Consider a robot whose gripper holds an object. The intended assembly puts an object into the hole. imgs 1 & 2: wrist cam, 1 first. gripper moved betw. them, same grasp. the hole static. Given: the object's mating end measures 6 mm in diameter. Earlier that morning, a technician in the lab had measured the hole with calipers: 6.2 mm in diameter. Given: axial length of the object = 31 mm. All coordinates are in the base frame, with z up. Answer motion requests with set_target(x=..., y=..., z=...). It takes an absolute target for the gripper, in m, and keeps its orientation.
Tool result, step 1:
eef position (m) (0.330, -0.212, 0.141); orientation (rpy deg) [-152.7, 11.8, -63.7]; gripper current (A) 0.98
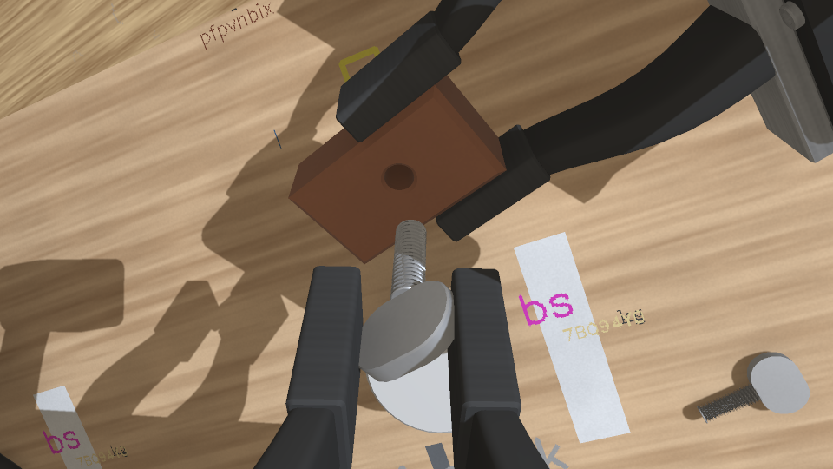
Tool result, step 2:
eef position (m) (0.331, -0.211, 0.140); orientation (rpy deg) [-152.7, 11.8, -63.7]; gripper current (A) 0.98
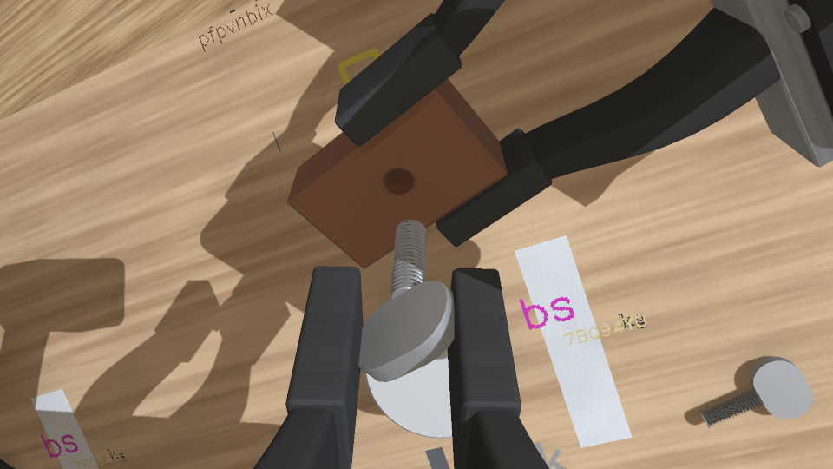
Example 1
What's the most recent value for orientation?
[-152.7, 11.8, -63.7]
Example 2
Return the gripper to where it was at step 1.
set_target(x=0.330, y=-0.212, z=0.141)
